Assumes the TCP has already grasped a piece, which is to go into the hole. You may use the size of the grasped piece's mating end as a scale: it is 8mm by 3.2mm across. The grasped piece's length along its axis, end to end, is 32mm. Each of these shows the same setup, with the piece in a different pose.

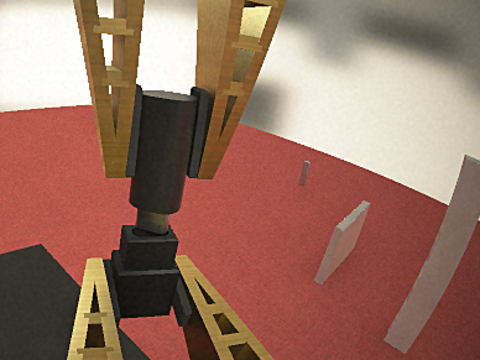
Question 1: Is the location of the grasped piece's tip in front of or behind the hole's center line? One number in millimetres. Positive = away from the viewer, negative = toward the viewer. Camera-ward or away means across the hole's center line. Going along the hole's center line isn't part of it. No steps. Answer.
1

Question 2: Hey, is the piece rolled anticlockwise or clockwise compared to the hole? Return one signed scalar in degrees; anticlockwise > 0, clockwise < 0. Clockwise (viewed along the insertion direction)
-32

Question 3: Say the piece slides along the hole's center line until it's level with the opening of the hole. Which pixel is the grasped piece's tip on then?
[151, 228]

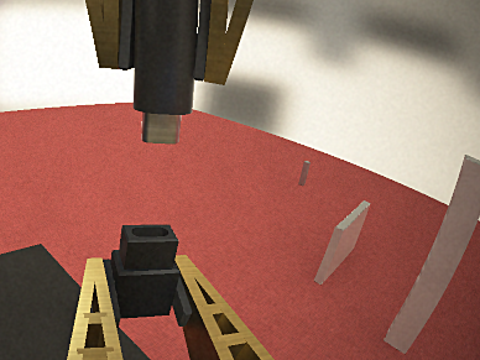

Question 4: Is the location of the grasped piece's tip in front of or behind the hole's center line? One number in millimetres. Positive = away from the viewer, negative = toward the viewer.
-1

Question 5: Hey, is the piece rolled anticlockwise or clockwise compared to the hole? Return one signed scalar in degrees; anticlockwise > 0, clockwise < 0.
-11

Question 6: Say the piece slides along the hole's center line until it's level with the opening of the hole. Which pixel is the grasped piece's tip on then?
[147, 234]

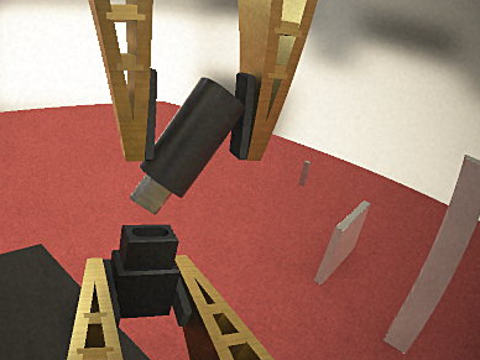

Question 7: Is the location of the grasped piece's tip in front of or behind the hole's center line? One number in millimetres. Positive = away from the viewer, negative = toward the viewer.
1

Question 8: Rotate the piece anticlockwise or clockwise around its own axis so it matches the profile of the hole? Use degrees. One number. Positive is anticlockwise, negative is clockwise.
2

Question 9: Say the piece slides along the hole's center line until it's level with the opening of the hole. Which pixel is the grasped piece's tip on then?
[139, 227]
